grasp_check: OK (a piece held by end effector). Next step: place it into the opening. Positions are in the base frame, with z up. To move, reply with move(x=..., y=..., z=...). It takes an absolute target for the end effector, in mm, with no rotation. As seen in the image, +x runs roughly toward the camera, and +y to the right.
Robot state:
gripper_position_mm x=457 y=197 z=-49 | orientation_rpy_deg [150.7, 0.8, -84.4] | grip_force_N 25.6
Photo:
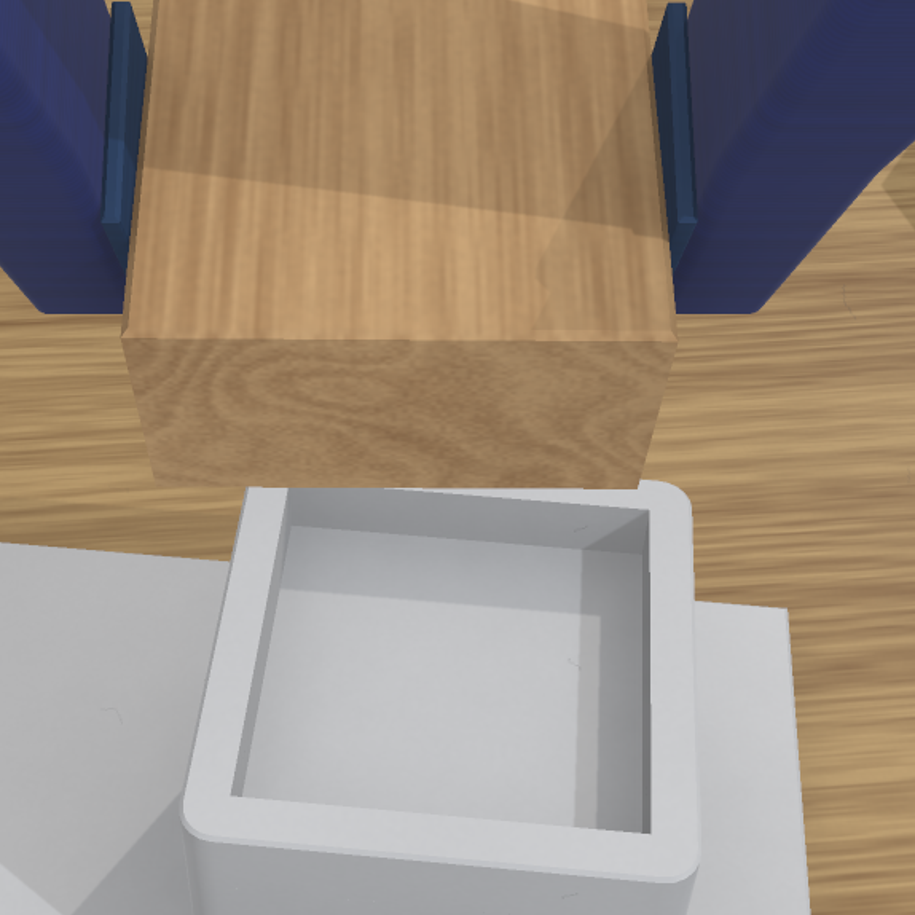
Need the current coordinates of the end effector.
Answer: x=457 y=197 z=-49
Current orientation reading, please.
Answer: [150.7, 0.8, -84.4]
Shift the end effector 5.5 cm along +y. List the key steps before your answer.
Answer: Now at x=457 y=197 z=-49
Move by x=0 y=55 z=0
x: 457 + 0 = 457
y: 197 + 55 = 252
z: -49 + 0 = -49
Answer: move(x=457, y=252, z=-49)
